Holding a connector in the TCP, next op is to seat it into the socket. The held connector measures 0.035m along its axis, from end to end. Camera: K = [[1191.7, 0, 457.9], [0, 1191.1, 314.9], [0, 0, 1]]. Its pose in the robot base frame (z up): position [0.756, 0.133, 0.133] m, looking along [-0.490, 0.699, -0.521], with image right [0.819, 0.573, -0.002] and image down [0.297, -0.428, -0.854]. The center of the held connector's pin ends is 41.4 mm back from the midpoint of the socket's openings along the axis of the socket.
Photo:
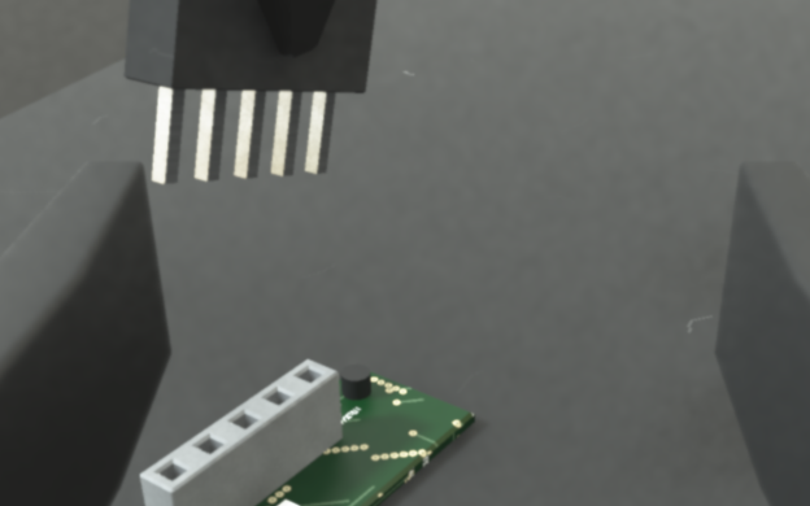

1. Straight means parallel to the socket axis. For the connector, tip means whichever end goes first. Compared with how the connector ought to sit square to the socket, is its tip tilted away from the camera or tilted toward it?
Toward it

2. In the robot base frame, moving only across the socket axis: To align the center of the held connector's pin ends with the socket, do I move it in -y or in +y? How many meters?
-y, 0.0055 m

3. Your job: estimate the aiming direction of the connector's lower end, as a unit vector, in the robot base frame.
[0.04, -0.31, -0.95]

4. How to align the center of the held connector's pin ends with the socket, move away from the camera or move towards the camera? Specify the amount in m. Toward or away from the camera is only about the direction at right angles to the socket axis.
towards, 0.0035 m

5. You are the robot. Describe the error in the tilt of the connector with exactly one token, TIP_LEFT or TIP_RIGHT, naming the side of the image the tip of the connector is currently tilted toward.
TIP_LEFT

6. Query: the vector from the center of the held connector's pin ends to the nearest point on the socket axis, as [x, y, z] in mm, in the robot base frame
[-0.3, -5.5, 0.0]
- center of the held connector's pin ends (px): (245, 176)
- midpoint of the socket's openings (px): (245, 418)
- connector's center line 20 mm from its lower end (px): (259, 39)
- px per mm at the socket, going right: 6.2
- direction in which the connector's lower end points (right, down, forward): [-0.15, 0.95, 0.26]
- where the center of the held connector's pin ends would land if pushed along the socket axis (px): (269, 403)
